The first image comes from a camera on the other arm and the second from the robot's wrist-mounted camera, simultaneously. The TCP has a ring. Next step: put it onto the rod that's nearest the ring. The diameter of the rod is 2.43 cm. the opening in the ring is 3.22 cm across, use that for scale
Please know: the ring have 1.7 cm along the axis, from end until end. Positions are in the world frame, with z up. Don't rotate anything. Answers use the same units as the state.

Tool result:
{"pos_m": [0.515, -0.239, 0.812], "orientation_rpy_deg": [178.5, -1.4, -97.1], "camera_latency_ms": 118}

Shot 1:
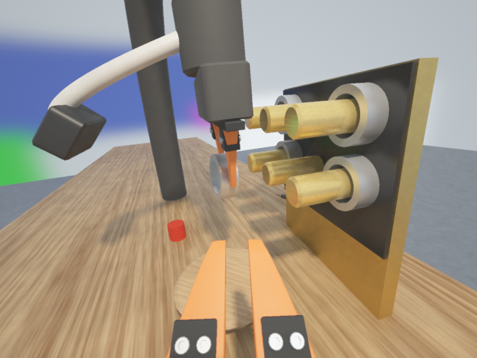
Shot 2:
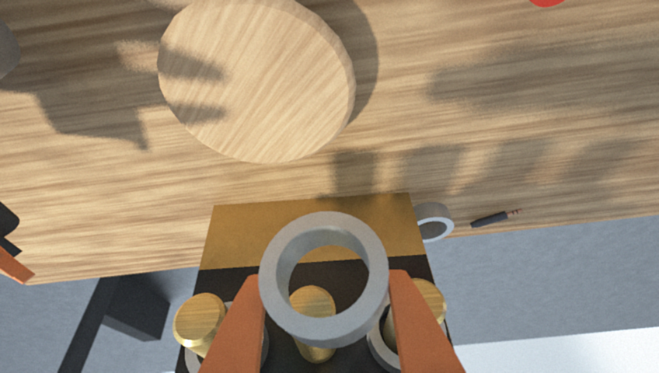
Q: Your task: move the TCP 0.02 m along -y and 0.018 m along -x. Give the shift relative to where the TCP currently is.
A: [-0.018, -0.020, 0.000]
